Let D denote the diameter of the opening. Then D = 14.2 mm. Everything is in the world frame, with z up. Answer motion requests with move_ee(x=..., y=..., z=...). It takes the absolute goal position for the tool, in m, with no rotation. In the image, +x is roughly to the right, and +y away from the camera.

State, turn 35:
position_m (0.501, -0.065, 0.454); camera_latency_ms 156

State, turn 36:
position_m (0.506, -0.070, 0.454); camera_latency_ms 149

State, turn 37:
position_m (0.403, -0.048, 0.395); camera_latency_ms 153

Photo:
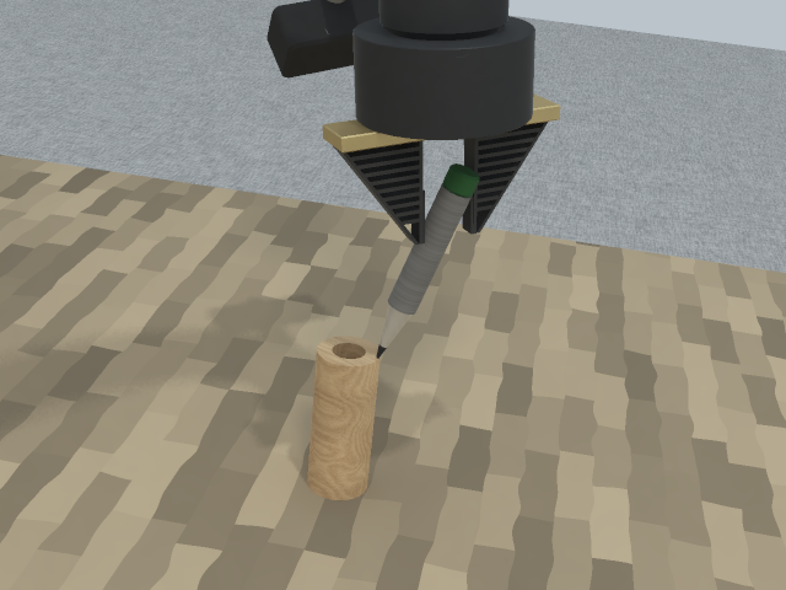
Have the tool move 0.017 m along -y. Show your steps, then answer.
Now at (0.403, -0.048, 0.395)
Move by (0.000, -0.017, 0.000)
x: 0.403 + 0.000 = 0.403
y: -0.048 - 0.017 = -0.065
z: 0.395 + 0.000 = 0.395
Final answer: move_ee(x=0.403, y=-0.065, z=0.395)
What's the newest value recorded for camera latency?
153 ms
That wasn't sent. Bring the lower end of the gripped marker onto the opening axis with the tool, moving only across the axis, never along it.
move_ee(x=0.391, y=-0.044, z=0.395)
